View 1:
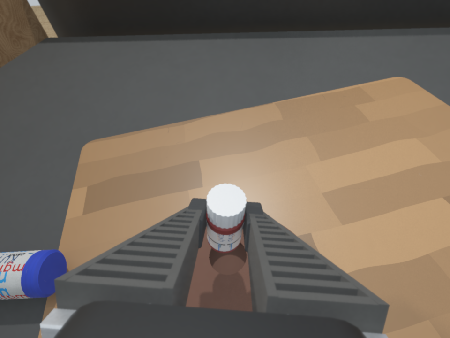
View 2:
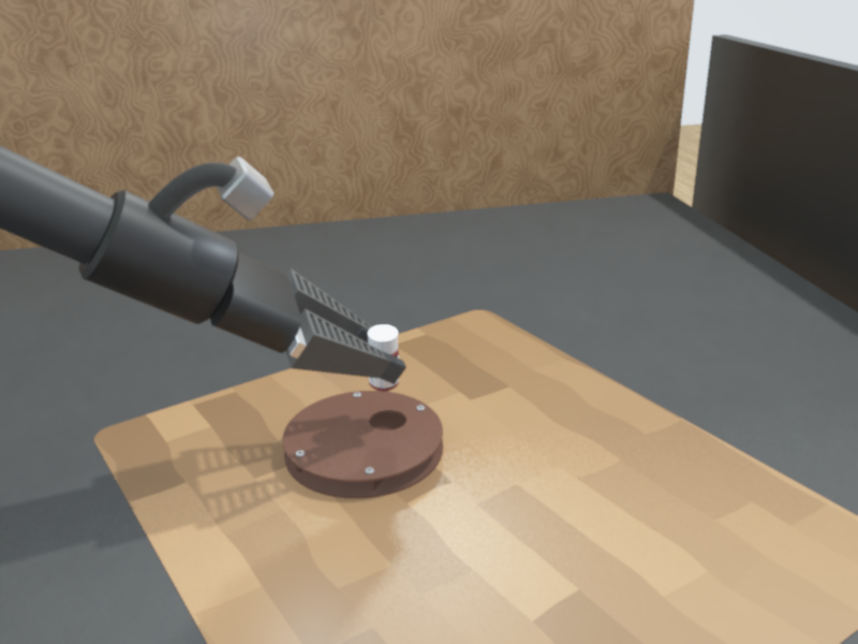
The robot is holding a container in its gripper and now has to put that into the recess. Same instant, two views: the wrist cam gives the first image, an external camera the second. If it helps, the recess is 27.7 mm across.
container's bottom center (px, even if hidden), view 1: [223, 238]
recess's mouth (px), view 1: [227, 255]
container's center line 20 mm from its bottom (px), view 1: [224, 222]
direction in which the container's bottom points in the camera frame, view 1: [-0.03, 0.66, 0.75]
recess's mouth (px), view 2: [387, 420]
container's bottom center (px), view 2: [383, 384]
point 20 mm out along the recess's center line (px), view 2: [386, 396]
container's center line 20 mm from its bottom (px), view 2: [383, 361]
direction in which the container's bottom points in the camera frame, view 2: [-0.01, 0.85, 0.53]
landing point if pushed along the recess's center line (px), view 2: [385, 420]
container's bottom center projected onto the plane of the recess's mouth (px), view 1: [227, 257]
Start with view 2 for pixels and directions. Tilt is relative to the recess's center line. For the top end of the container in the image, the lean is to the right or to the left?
right
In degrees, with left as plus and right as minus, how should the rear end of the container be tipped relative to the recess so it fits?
+2°
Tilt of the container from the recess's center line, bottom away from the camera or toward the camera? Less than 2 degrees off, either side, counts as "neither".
away
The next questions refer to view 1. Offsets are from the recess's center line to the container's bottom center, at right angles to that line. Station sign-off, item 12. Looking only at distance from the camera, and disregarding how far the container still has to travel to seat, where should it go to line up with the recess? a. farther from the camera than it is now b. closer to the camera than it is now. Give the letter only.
a
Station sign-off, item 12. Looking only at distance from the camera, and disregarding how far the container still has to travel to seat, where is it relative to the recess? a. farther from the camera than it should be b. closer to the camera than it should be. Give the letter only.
b
